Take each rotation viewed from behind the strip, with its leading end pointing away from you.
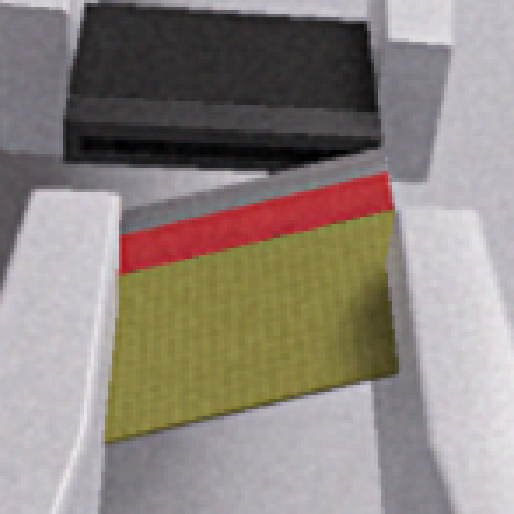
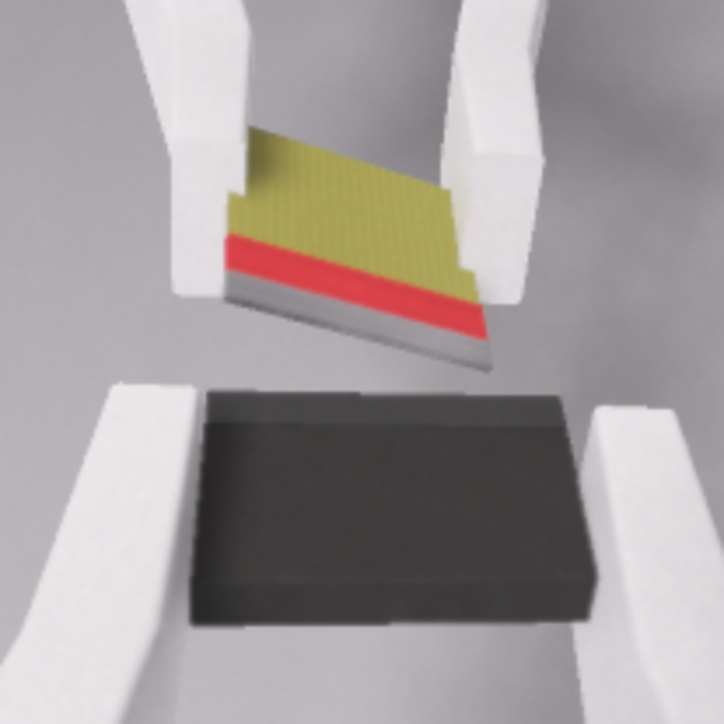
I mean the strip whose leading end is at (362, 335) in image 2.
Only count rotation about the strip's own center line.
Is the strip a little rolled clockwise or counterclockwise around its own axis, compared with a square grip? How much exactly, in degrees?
19° counterclockwise
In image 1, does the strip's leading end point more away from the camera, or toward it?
away
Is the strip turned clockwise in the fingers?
no
